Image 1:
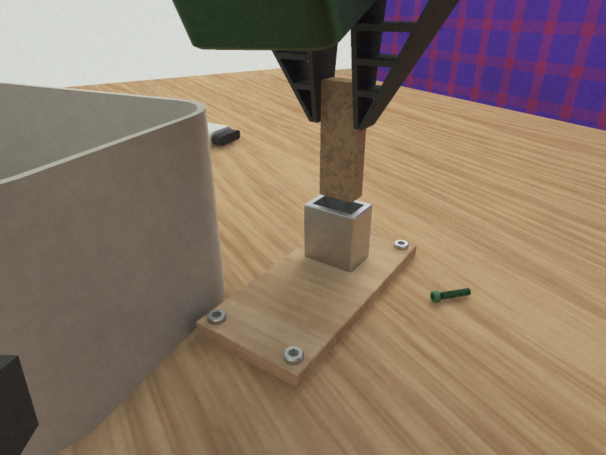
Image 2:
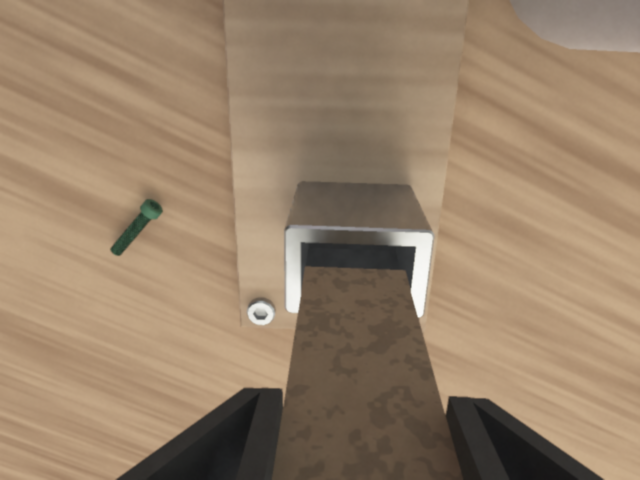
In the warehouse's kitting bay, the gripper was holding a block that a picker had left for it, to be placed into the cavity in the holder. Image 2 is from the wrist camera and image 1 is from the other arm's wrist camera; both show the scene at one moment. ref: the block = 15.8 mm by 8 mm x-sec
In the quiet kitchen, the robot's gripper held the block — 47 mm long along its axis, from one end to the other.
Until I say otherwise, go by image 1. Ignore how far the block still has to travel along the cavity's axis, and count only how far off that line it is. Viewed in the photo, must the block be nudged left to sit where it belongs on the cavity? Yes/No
Yes

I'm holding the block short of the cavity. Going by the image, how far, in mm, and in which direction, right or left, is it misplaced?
1 mm, right

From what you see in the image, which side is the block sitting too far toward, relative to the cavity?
The right
